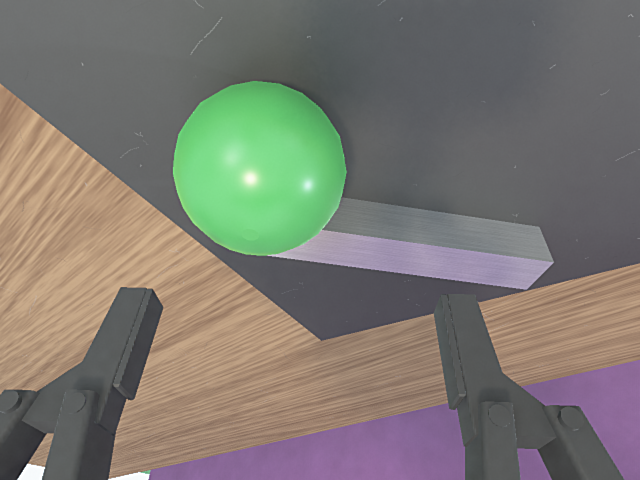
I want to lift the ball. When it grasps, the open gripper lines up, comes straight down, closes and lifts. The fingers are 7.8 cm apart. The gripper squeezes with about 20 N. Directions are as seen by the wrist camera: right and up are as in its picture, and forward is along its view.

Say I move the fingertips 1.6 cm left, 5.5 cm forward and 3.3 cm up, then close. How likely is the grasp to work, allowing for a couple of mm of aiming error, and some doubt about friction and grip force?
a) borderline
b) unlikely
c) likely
a
